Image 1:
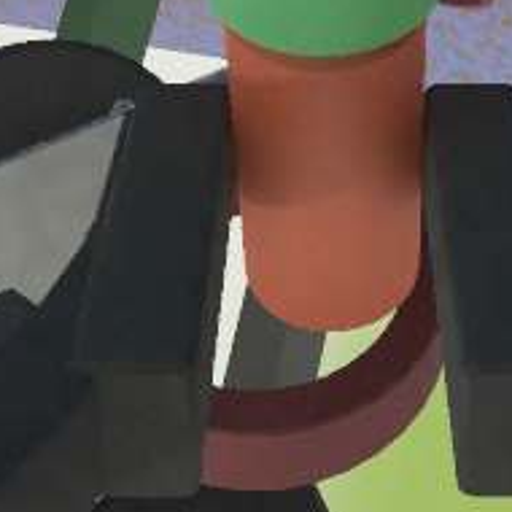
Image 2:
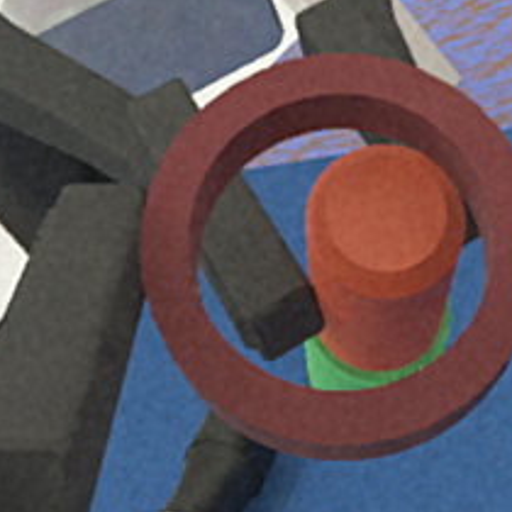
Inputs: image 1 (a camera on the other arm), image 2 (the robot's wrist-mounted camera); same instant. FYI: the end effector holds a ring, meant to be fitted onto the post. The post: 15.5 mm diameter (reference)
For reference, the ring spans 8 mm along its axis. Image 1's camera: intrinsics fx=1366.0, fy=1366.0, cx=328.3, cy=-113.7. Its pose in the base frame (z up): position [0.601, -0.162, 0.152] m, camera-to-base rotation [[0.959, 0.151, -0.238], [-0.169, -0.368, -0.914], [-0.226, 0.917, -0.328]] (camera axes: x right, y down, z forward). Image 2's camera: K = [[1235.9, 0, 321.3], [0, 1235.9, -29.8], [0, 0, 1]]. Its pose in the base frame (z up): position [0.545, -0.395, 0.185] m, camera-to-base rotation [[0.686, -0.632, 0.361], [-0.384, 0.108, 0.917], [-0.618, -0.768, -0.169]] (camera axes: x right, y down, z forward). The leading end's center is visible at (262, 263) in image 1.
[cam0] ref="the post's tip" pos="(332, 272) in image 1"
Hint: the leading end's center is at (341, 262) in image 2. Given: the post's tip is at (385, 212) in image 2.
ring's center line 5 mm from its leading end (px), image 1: (264, 298)
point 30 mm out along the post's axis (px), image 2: (398, 75)
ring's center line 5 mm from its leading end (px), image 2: (340, 244)
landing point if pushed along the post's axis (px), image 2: (341, 268)
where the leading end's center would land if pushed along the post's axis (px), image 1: (261, 250)
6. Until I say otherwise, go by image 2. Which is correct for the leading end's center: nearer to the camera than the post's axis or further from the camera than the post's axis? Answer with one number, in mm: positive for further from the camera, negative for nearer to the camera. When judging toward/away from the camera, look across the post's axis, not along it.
-5.7
